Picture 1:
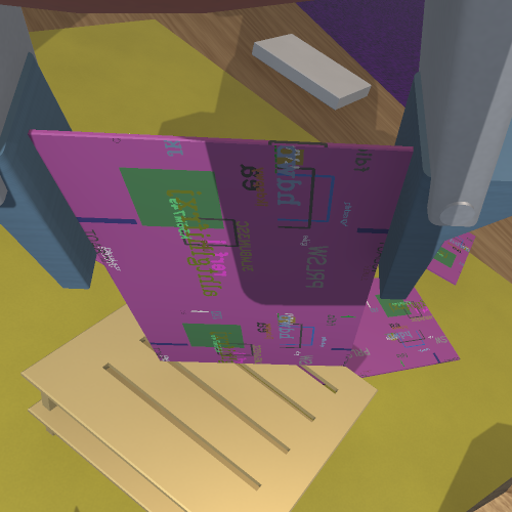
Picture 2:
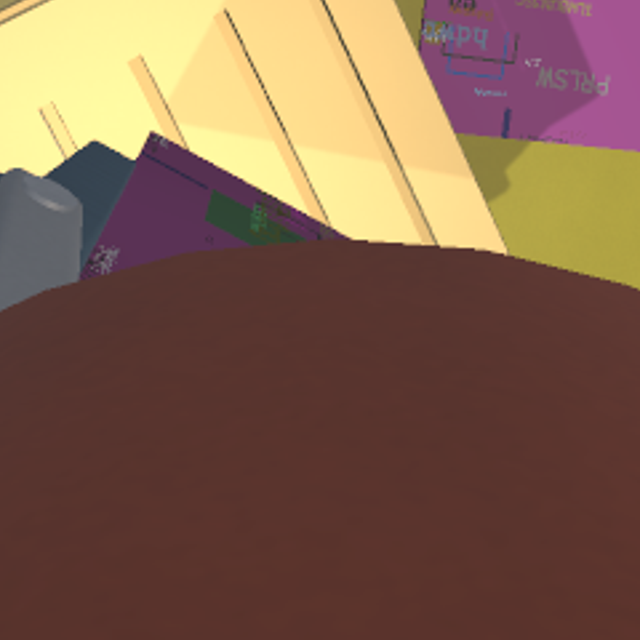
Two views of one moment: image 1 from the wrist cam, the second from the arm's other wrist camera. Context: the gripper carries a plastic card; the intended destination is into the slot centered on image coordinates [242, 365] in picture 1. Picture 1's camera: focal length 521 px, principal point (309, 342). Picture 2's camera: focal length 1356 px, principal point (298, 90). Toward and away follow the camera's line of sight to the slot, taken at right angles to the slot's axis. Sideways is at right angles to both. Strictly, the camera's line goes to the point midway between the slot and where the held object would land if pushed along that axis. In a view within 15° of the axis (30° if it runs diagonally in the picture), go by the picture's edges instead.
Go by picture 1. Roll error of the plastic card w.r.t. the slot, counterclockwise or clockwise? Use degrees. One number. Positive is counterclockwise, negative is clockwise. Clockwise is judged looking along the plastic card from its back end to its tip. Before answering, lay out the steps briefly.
Across its tip, its midline runs from (165, 360) to (341, 365)
Matched to the slot, that would run from (187, 314) to (325, 413)
So it's rolled about 35° counterclockwise
So: 35
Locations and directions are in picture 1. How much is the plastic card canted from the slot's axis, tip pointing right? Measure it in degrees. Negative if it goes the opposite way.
11
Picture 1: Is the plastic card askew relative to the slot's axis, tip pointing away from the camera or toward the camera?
away
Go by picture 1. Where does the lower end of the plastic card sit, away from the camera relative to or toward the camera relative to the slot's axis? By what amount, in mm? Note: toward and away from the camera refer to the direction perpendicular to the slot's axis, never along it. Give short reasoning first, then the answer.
Picture 1: tip at (253, 362), slot at (242, 365)
Picture 2: tip at (317, 223), slot at (300, 178)
Let g be the gap along the axis, d the offset away from picture 1's camera, and s the offset to the right in picture 1
s ≈ 2.9 mm
In picture 1 it looks 2.0 mm out along the axis: 0.61 g + 0.79 d - 0.01 s = 2.0
In picture 2 it looks 4.9 mm across the axis (down is positive): -0.95 d + 0.32 s = 4.9
Solving: g = 8.7 mm, d = -4.2 mm
So: toward, 4.2 mm
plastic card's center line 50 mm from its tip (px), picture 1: (241, 273)
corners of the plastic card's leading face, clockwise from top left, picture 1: (165, 358), (341, 363), (341, 366), (165, 361)
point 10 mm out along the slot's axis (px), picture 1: (249, 346)
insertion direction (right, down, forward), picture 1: [-0.30, 0.61, 0.74]
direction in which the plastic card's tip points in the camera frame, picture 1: [-0.05, 0.40, 0.91]
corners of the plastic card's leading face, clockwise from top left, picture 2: (160, 134), (473, 304), (470, 309), (157, 139)
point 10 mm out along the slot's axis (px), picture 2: (324, 188)
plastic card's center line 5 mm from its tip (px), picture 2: (317, 233)
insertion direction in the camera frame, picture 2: [-0.34, -0.08, 0.94]
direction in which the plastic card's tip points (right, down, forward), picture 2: [0.01, -0.20, 0.98]
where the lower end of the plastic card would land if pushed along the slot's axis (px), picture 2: (295, 212)
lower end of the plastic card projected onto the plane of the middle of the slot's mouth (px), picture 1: (247, 379)
